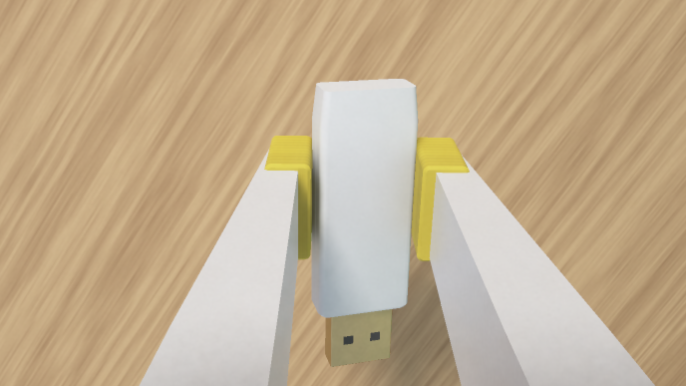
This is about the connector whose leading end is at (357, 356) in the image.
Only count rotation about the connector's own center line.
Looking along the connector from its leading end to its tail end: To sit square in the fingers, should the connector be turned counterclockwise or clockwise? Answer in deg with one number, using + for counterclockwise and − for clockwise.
+15
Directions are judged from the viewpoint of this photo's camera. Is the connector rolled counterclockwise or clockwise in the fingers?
Counterclockwise
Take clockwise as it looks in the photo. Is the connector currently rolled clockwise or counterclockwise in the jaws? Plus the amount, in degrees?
Counterclockwise, 15 degrees
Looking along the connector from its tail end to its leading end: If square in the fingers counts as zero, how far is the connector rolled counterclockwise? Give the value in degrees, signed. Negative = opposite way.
+15
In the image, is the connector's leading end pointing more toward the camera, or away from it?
Away
